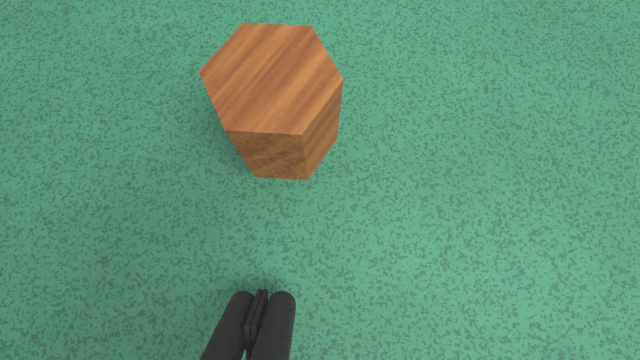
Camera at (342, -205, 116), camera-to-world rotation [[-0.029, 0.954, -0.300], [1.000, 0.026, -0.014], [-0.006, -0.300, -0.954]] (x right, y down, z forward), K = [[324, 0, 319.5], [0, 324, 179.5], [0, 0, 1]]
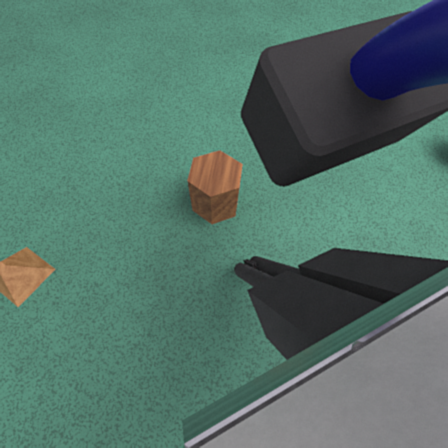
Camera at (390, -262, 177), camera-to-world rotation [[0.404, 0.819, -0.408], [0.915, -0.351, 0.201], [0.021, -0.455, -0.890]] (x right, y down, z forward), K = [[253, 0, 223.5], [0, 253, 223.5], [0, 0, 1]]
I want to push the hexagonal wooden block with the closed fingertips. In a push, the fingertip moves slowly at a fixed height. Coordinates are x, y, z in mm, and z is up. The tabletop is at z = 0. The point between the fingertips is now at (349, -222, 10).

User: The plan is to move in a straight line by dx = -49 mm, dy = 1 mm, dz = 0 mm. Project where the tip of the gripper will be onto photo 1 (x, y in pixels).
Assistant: (278, 154)

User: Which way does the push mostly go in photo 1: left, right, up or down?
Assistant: up

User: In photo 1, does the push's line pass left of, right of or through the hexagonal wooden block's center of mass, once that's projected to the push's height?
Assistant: Through it

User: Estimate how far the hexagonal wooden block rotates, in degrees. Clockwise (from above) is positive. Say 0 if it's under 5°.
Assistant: 0

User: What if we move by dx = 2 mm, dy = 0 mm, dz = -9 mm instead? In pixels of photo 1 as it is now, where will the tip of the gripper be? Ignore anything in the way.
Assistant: (266, 308)

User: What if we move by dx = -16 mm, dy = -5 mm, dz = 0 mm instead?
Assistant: (252, 249)

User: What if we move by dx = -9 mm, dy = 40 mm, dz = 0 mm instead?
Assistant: (391, 276)
